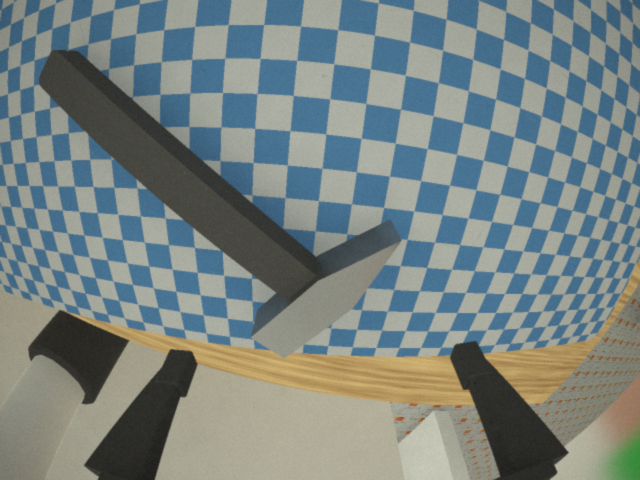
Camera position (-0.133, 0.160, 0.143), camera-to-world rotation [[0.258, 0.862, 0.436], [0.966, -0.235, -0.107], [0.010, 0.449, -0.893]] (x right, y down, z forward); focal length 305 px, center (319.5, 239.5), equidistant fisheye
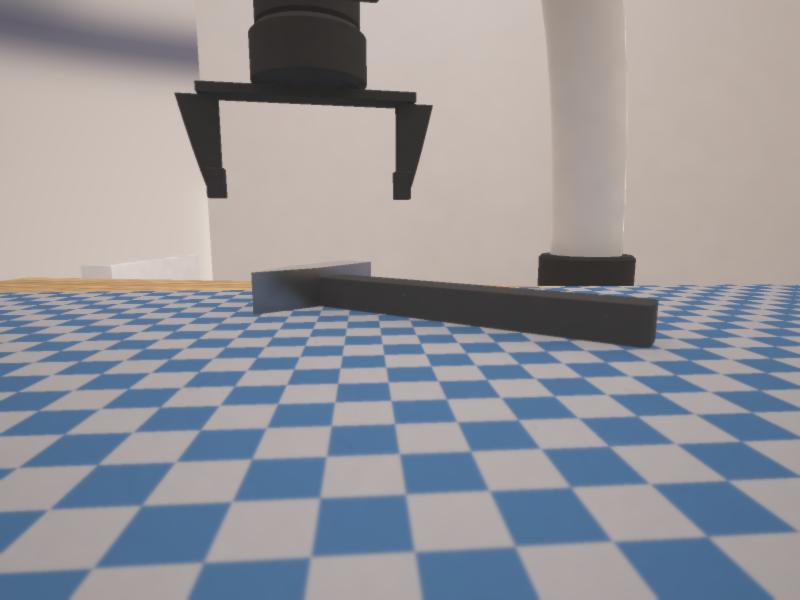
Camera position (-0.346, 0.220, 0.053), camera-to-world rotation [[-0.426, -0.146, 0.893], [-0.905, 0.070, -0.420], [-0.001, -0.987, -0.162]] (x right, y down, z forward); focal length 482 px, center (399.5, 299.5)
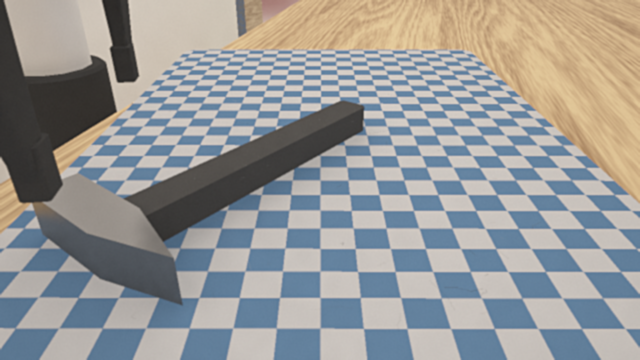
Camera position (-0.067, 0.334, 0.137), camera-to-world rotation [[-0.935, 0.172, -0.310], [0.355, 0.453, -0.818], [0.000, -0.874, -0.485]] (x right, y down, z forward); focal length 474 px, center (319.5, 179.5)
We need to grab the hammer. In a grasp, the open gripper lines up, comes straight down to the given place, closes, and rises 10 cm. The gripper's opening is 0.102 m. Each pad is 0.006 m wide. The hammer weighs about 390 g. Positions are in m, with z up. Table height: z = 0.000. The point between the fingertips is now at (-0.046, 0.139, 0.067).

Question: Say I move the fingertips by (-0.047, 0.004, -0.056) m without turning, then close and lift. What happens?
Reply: A finger hits the hammer on the way in.

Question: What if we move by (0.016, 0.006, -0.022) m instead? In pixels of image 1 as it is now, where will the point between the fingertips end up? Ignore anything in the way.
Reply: (344, 345)

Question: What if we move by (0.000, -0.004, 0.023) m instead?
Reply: (312, 414)

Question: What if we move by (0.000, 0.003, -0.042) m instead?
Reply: (328, 293)

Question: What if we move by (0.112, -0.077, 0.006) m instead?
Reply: (256, 478)

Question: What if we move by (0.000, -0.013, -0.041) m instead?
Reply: (296, 302)

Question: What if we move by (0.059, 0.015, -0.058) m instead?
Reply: (367, 345)

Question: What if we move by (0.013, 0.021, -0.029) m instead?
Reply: (372, 322)
